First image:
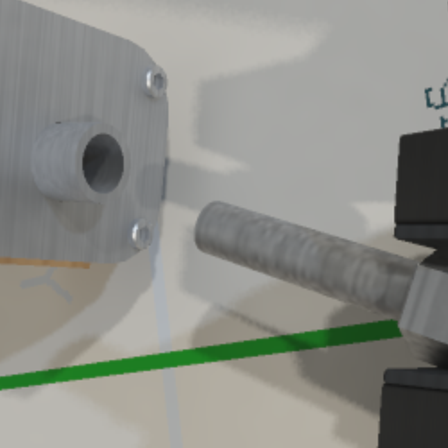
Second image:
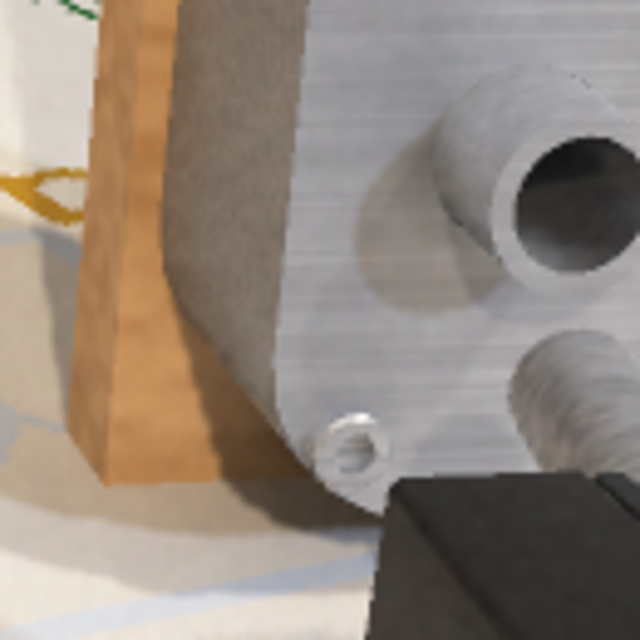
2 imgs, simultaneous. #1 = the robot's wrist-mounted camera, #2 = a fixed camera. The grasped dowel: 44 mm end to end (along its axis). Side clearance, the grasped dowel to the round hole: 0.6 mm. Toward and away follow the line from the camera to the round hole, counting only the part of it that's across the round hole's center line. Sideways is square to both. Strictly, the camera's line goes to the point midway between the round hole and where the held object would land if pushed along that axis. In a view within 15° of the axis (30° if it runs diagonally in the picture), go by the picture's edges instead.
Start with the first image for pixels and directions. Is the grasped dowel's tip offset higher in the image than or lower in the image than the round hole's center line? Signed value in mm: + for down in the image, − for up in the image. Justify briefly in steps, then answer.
Tip at [212, 227], round hole at [103, 163]
Gap along the axis ≈ 18.2 mm
Pushed straight in, it lands at [117, 219]
Its miss has a component of 54.3 px down in the image
Scale that way ≈ 6.66 px/mm
Offset = 54.3 / 6.66 = 8.2 mm
Answer: 8.2
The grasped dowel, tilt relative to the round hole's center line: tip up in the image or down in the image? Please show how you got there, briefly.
Tip at [212, 227]
30 mm back along its center line: [397, 287]
If it were straight, that would be at [408, 243]
The difference has a component of 44.7 px down in the image
At about 8.21 px/mm, that's 44.7 / 8.21 = 5.4 mm
Its tail end leans asin(5.4 / 30) = 10° that way, so its tip points up in the image
Answer: Up
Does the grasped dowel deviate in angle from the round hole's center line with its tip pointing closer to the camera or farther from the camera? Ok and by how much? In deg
2° farther
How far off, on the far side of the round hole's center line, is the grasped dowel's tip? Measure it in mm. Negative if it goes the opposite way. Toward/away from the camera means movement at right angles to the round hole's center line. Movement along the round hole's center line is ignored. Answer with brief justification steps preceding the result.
The first image: tip at [212, 227], round hole at [103, 163]
The second image: tip at [575, 392], round hole at [581, 205]
Let g be the gap along the axis, d the offset away from the first image's camera, and s the offset downward in the first image
s ≈ 8.1 mm
In the first image it looks 15.4 mm out along the axis: 0.72 g + 0.69 d - 0.03 s = 15.4
In the second image it looks 8.1 mm across the axis (down is positive): 0.74 d + 0.67 s = 8.1
Solving: g = 18.3 mm, d = 3.6 mm
Answer: 3.6
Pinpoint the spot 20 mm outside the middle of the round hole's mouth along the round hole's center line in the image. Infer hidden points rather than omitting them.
[210, 167]
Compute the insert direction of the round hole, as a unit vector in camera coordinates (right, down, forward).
[-0.80, -0.13, 0.59]
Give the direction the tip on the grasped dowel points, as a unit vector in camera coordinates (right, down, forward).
[-0.76, -0.31, 0.58]
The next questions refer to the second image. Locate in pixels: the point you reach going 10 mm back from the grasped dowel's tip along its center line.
[619, 464]
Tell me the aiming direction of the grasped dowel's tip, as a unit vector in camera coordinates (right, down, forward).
[-0.08, -0.28, 0.96]
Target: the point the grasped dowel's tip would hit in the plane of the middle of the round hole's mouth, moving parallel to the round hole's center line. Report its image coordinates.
[453, 272]
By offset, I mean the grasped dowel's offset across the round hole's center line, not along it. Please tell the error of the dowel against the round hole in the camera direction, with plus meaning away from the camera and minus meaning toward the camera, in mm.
-3.4 mm
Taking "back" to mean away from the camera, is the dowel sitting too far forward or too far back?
too far forward
